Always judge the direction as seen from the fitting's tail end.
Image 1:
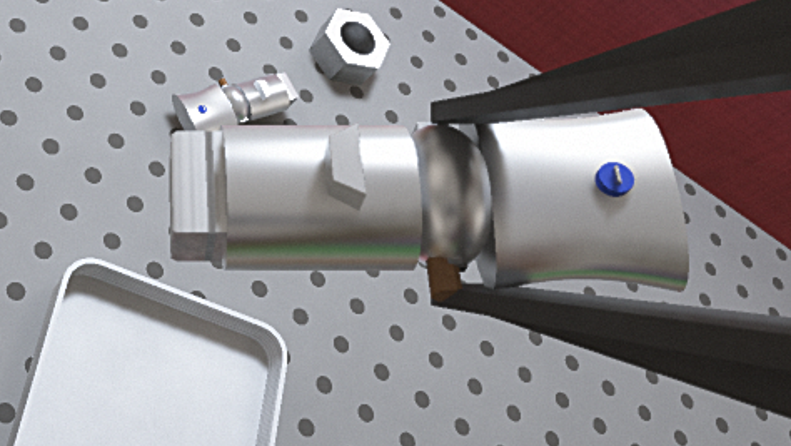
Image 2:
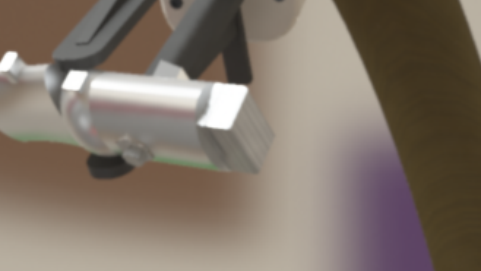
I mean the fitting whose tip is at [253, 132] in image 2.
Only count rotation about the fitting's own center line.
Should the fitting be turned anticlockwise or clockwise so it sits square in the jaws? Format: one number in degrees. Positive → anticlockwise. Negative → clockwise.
26.9
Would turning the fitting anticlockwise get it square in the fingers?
Yes
